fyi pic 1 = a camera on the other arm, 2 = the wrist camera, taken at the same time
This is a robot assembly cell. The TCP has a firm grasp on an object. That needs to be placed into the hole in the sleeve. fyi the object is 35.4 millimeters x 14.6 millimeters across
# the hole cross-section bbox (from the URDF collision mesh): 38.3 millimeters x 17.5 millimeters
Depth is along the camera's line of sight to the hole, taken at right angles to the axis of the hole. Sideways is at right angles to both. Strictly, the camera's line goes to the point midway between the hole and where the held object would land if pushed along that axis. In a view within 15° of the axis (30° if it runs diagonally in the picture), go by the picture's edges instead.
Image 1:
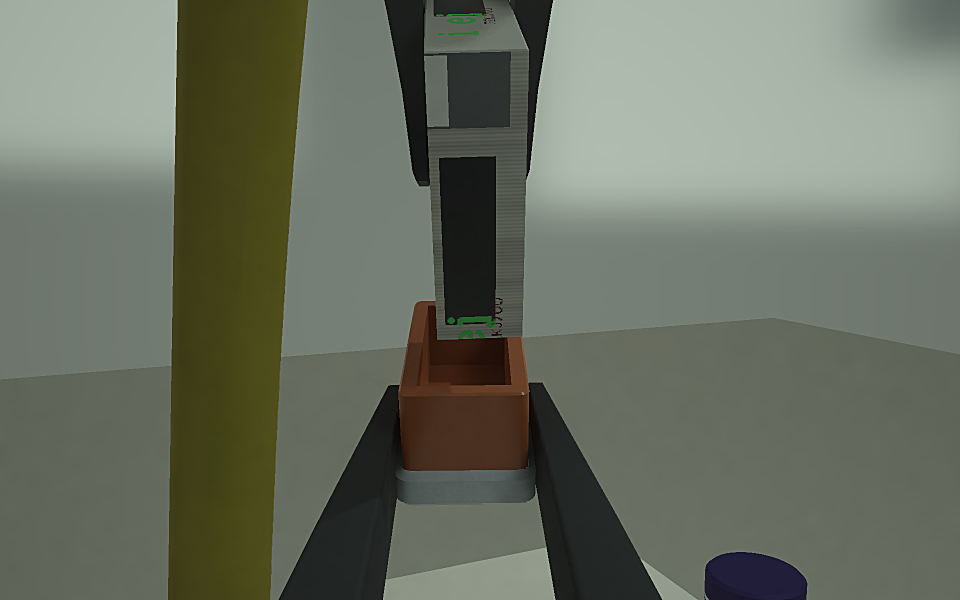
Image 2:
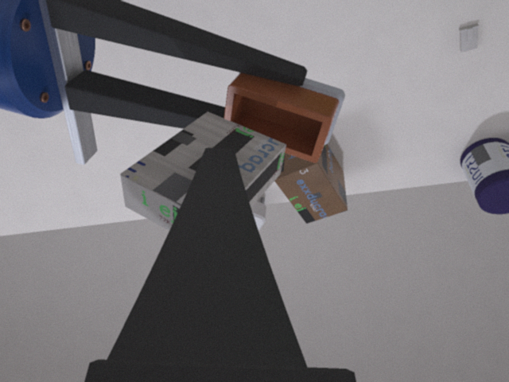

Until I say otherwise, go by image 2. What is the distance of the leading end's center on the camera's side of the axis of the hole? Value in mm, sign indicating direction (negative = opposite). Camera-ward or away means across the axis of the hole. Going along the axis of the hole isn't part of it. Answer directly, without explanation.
-4.3
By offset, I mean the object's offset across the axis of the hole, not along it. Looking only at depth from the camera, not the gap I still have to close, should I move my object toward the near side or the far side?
Toward the near side.
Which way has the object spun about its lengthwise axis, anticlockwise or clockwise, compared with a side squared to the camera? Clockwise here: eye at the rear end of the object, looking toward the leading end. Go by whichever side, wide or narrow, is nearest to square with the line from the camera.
anticlockwise
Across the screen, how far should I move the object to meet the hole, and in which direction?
6.3 mm to the right
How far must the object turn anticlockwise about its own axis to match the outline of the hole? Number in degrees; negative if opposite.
-3
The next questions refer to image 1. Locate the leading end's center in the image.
[474, 285]
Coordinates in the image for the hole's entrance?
[465, 340]
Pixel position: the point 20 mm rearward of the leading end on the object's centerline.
[473, 188]
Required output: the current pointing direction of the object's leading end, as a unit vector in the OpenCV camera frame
[0.01, 0.84, 0.53]
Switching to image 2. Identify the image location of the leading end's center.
[244, 142]
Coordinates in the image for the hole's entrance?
[273, 125]
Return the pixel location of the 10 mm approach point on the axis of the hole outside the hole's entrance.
[266, 137]
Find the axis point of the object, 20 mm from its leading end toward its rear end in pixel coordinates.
[216, 167]
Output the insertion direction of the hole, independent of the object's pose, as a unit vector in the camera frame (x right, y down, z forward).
[0.33, -0.61, 0.72]
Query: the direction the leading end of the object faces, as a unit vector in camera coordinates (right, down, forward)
[0.49, -0.54, 0.68]
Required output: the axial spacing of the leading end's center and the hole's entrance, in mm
15.0 mm
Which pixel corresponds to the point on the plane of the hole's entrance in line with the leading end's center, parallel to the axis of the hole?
[256, 124]
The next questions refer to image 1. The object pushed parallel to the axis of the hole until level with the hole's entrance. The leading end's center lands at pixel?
[475, 356]
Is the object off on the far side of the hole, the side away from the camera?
No
